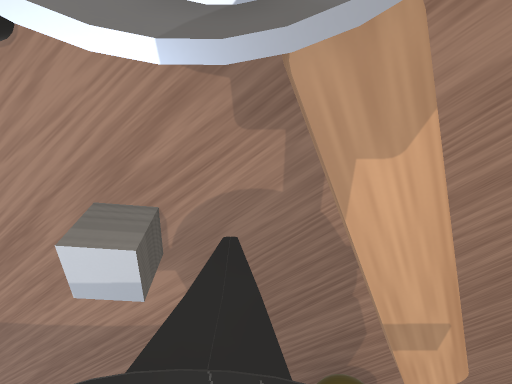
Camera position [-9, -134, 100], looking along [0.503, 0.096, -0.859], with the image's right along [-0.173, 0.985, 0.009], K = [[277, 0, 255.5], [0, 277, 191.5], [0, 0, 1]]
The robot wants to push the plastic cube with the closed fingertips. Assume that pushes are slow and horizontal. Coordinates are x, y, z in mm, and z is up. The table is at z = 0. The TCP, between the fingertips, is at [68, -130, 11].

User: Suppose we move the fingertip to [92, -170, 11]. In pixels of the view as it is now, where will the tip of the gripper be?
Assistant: [134, 270]

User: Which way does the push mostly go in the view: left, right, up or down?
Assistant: left

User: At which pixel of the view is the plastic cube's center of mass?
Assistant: [118, 250]

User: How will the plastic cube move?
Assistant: It slides, and turns clockwise by about 40° (seen from above).
